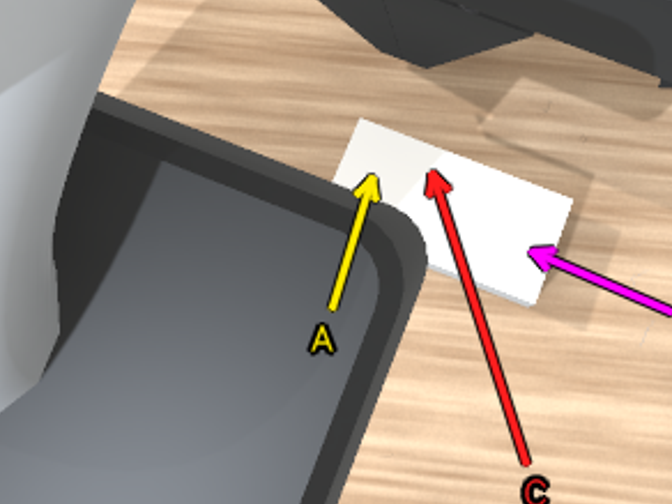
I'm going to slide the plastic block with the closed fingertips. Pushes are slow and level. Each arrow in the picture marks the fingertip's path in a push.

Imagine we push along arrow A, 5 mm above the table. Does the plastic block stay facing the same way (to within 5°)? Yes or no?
No
